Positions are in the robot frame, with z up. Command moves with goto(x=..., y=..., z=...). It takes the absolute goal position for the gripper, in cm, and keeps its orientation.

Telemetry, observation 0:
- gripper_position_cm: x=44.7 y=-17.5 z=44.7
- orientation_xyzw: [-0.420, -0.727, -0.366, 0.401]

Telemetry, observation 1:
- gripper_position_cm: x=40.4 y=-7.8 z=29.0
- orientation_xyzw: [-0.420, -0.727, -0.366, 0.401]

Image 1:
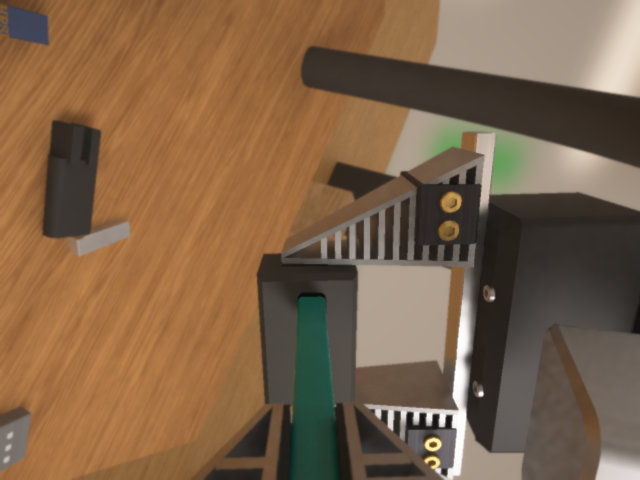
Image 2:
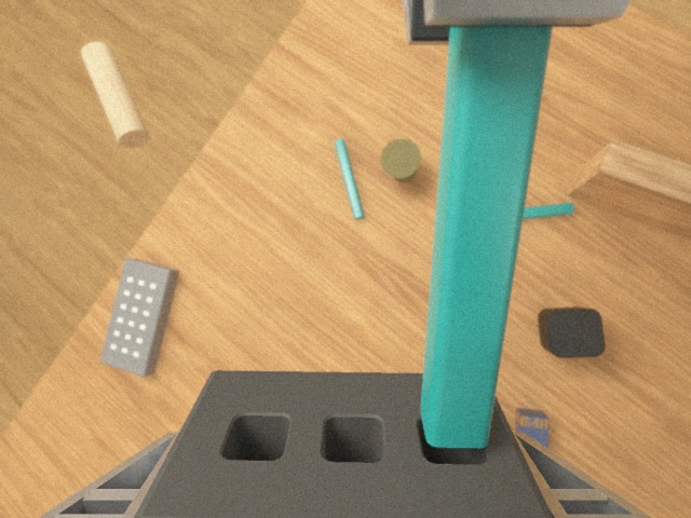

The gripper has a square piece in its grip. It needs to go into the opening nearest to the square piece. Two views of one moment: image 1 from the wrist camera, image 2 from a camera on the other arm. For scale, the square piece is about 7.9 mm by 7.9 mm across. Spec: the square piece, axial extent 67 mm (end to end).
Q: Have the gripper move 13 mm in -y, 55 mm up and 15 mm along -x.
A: goto(x=38.9, y=-9.1, z=34.5)
